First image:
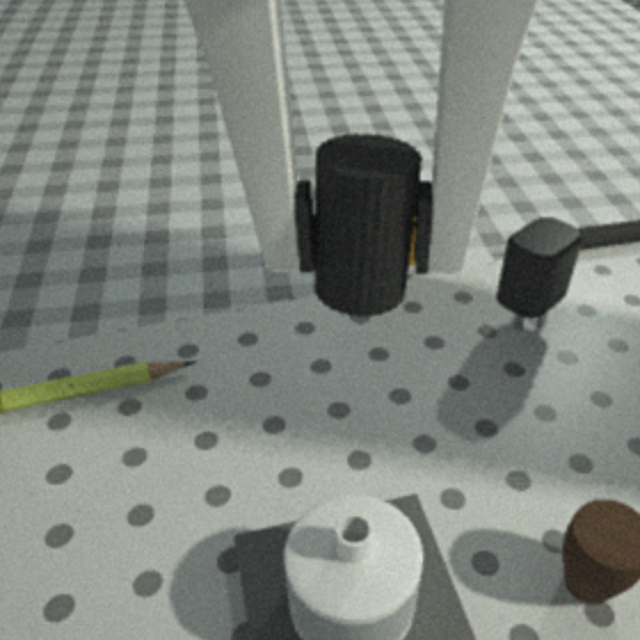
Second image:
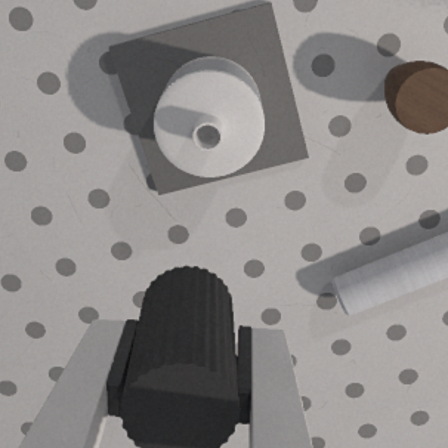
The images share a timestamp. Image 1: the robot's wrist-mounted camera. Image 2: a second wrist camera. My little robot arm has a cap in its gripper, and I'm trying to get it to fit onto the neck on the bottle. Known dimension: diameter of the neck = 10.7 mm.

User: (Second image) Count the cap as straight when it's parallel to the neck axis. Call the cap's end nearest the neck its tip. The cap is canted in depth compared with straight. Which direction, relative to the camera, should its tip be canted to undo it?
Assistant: Toward the camera
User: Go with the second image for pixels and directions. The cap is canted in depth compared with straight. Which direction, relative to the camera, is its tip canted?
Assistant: Away from the camera
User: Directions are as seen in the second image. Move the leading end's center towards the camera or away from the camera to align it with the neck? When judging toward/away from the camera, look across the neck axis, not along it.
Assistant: towards
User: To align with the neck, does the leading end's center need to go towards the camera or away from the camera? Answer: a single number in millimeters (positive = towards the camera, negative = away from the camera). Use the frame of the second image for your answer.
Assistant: 3.8
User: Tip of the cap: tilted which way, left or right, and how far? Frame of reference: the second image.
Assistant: 2° to the left
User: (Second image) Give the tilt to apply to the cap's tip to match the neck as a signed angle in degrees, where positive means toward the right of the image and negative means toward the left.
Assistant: +2°
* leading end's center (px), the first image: (359, 288)
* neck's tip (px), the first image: (354, 529)
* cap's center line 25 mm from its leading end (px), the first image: (368, 160)
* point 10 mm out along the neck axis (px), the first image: (354, 509)
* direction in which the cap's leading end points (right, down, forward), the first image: [-0.06, 0.75, 0.66]
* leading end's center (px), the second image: (187, 305)
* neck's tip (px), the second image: (207, 137)
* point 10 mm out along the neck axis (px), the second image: (206, 147)
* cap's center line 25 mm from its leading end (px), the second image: (180, 408)
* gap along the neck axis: 87.9 mm
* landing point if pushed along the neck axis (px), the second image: (207, 147)
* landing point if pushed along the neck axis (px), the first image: (353, 541)
